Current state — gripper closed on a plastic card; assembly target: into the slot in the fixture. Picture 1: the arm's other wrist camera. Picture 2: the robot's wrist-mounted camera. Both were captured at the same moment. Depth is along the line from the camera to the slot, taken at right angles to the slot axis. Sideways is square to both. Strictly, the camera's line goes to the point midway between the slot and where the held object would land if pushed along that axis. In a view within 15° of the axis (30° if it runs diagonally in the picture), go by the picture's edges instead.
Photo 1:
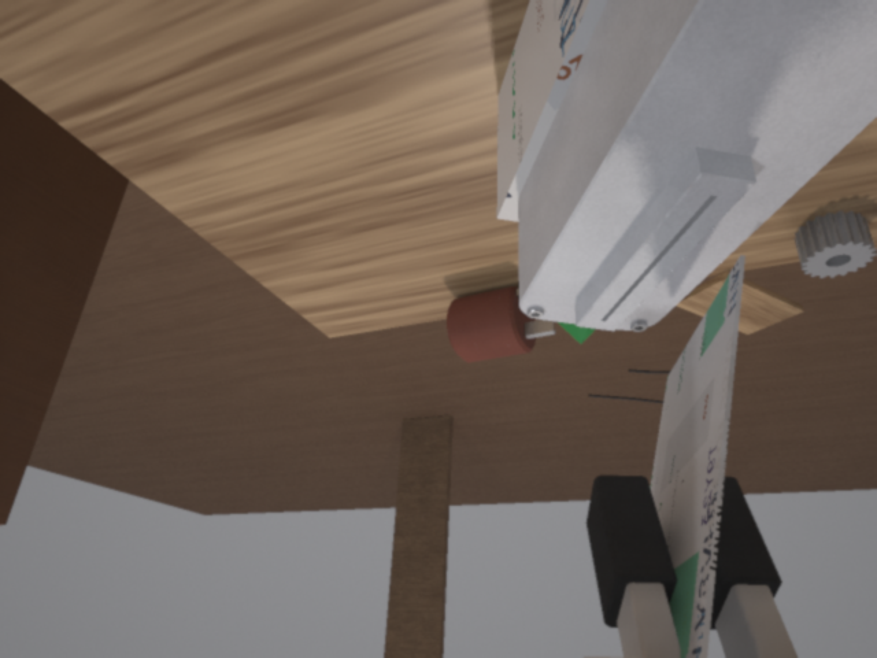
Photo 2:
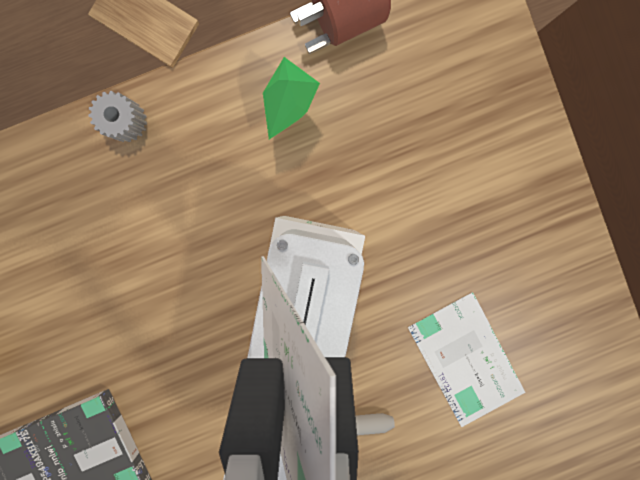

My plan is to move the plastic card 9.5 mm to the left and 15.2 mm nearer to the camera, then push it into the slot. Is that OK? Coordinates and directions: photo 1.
Not yet. Swing the plastic card's tail end 13 degrees to the right and 10 degrees further from the camera, pivoting on its leading end. Twist it 13 degrees clockwise, as seen from its tail end. Then make that move, and push it straight in.
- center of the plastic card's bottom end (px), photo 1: (700, 325)
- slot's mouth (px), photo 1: (649, 268)
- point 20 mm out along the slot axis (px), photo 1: (659, 344)
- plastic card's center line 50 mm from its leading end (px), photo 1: (674, 521)
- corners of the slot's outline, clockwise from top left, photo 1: (708, 198), (714, 199), (606, 319), (602, 319)
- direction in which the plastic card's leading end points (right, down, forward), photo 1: [0.32, -0.81, 0.50]
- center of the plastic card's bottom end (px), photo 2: (264, 322)
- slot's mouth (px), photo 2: (301, 340)
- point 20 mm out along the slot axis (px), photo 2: (298, 360)
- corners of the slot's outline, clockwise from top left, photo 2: (311, 280), (314, 280), (290, 399), (287, 399)
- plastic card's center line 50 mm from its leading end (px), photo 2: (289, 397)
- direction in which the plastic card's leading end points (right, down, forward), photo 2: [-0.29, -0.13, 0.95]
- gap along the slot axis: 8.9 mm
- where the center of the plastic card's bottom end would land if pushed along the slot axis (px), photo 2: (267, 315)
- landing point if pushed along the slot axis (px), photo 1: (695, 293)
